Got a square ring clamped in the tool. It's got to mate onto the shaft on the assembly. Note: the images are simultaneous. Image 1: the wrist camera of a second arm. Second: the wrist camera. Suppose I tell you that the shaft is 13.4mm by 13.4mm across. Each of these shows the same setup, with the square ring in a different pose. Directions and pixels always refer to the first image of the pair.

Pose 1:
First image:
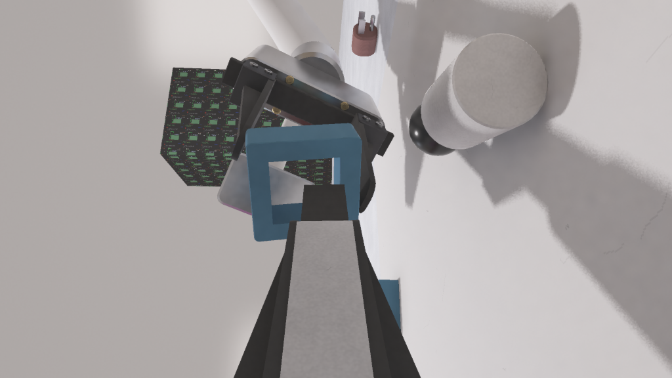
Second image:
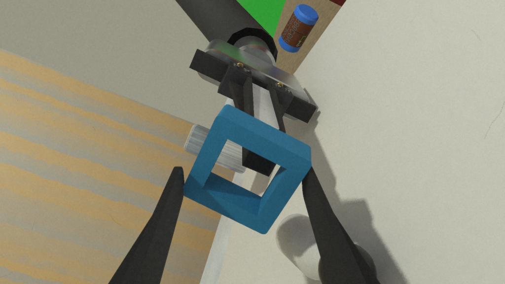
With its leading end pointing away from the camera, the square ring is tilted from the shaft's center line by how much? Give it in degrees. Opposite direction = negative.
3.8

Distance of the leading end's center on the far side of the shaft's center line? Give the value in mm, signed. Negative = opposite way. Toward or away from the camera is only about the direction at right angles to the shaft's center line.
-1.0
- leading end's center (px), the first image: (306, 191)
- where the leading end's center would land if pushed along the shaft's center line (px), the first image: (305, 197)

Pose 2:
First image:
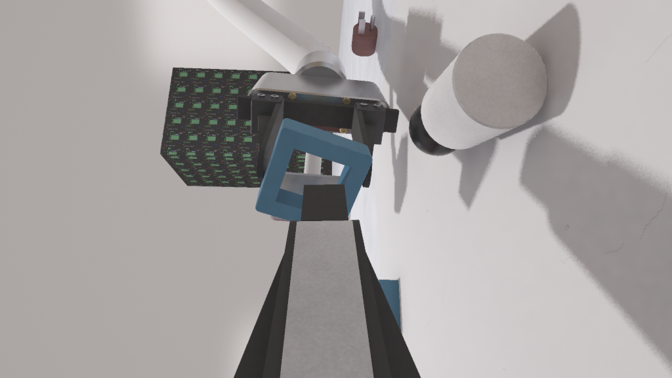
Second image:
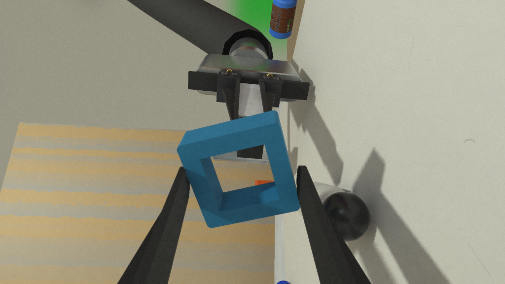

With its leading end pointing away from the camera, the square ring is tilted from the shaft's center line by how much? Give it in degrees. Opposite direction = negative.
0.8

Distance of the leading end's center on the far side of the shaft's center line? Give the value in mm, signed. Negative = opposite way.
7.4
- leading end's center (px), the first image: (313, 184)
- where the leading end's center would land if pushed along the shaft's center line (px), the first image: (311, 219)

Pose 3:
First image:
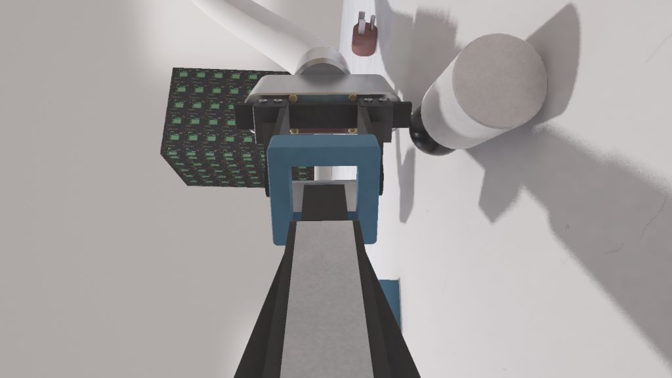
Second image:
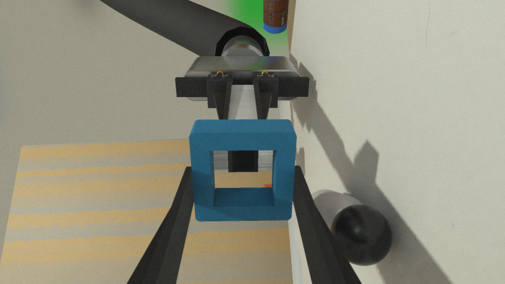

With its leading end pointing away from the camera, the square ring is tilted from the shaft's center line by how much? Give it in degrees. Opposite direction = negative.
0.0

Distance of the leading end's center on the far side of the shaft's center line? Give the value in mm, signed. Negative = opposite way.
1.9
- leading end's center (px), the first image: (324, 198)
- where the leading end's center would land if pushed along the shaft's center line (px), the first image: (324, 205)
